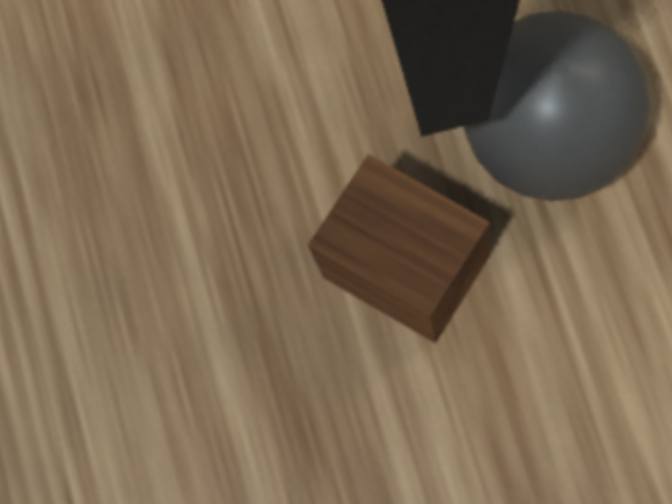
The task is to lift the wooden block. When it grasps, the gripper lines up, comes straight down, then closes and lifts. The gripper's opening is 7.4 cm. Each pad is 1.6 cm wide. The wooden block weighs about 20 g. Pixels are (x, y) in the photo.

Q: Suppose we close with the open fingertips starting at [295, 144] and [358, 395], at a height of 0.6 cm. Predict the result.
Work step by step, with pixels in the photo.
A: Way in: clear.
The fingers overlap it by 2.5 cm from their tips.
They meet a corner or a slope.
That's too steep for friction to hold.
Answer: It slips out as the fingers close.
